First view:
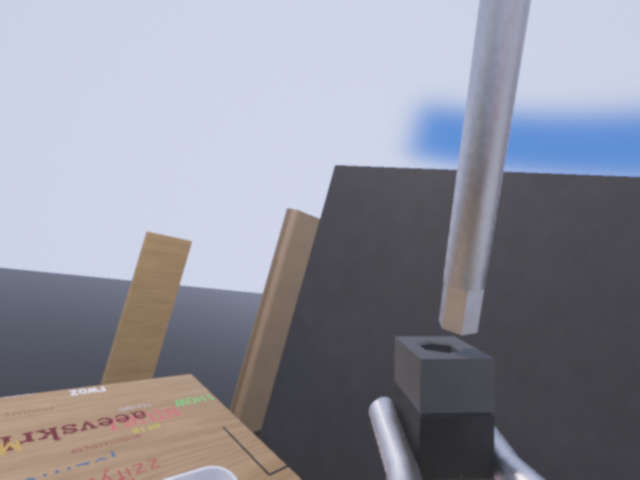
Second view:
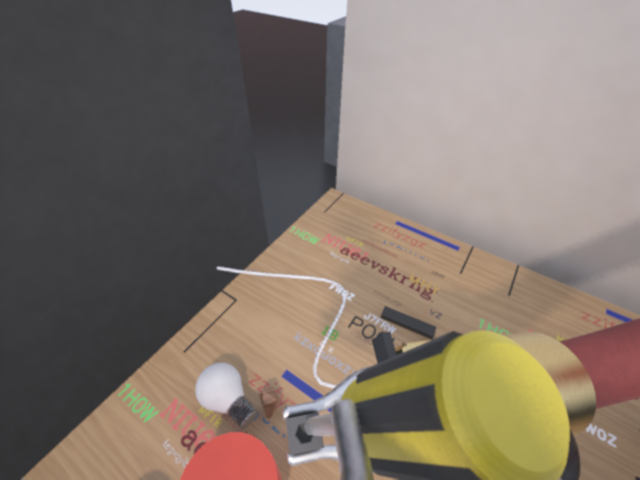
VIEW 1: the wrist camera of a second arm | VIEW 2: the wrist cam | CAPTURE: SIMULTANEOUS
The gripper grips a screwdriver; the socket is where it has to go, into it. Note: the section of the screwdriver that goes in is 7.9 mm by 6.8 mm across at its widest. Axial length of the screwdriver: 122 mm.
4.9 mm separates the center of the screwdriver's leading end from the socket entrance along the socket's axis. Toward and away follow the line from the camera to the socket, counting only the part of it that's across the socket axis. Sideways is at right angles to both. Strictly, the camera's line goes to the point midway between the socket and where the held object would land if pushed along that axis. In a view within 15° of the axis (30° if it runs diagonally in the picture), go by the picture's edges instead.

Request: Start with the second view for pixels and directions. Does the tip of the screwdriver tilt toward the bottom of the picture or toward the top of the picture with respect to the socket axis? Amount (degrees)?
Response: 2° down

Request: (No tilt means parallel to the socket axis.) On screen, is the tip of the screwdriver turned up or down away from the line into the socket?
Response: down

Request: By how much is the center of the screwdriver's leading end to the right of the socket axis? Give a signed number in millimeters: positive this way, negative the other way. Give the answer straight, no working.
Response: 3.1

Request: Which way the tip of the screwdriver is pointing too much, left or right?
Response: It points too much to the left.

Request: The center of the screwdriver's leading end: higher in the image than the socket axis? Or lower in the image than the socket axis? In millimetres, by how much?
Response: 2.8 mm higher

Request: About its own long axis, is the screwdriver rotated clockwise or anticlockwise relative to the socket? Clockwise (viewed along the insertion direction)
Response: clockwise
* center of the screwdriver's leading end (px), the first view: [457, 328]
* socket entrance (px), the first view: [439, 346]
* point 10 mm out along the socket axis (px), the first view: [439, 301]
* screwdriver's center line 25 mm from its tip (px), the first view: [474, 211]
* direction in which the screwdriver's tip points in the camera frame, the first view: [-0.03, 0.97, 0.23]
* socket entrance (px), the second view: [304, 433]
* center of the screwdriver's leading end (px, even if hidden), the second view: [311, 426]
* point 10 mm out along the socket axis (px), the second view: [304, 433]
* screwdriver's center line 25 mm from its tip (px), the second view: [328, 424]
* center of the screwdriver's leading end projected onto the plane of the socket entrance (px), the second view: [311, 426]
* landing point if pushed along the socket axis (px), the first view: [456, 351]
